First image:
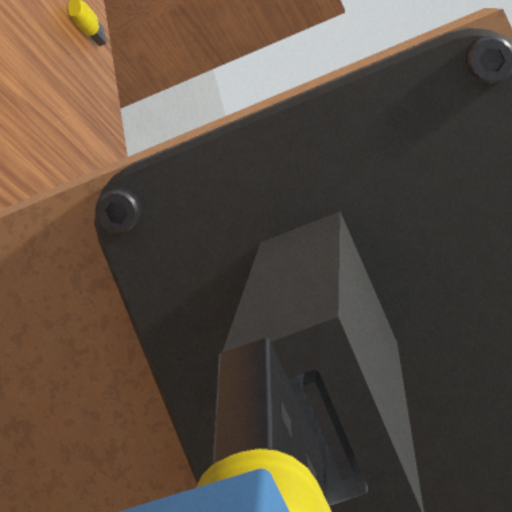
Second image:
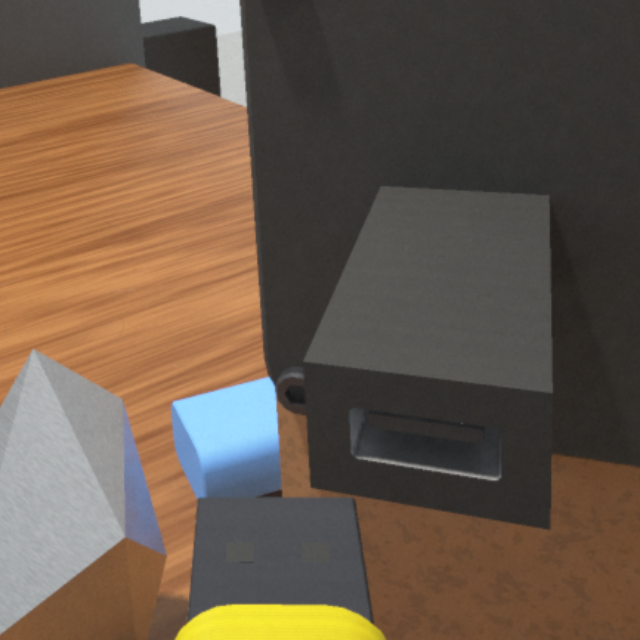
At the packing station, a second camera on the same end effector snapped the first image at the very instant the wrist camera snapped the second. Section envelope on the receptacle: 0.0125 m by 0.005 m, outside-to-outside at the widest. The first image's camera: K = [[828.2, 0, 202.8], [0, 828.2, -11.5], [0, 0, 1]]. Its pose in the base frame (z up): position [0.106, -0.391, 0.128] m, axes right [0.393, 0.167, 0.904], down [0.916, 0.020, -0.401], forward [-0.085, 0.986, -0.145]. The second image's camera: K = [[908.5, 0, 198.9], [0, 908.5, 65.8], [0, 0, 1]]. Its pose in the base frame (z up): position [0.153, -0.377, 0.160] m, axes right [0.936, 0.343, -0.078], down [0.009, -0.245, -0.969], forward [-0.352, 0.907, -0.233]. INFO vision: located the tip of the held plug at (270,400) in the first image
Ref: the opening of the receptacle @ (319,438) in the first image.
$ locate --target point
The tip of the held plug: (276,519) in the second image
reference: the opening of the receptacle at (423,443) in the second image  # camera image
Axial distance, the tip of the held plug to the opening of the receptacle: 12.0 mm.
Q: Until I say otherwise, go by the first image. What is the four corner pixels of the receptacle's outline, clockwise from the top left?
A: (270,385), (317,368), (370,492), (321,508)

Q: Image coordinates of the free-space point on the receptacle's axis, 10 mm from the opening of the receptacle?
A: (316,498)

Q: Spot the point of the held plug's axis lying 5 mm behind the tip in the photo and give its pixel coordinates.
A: (271,447)

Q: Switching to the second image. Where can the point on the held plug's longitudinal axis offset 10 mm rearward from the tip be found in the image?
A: (280,630)

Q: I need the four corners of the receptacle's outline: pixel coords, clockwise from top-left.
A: (349,407), (501,428), (501,481), (351,457)

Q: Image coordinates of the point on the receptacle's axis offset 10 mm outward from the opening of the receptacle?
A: (407,526)

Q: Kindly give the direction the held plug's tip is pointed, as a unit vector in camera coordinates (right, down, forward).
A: [0.06, -0.25, 0.97]

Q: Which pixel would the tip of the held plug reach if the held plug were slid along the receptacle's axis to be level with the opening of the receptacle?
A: (312,425)

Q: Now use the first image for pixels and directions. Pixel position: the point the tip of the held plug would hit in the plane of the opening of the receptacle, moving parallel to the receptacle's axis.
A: (281,343)

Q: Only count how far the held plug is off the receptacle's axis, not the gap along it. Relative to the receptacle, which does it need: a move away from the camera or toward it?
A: away

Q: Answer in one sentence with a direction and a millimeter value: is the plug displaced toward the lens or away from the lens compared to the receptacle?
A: It is displaced 8.4 mm toward the lens.

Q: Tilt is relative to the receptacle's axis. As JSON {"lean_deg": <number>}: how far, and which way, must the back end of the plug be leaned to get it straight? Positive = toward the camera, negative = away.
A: {"lean_deg": 14.9}

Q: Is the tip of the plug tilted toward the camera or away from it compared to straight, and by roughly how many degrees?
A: Toward the camera, 14.9°

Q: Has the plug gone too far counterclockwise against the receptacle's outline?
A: No

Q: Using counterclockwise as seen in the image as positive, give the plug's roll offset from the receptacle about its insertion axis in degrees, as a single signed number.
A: -1.8

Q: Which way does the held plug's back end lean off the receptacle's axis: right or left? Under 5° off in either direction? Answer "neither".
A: Right

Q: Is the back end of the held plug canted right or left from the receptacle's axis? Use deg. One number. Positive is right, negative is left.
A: 7.7

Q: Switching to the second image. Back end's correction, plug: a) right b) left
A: b

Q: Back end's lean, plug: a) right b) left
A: a
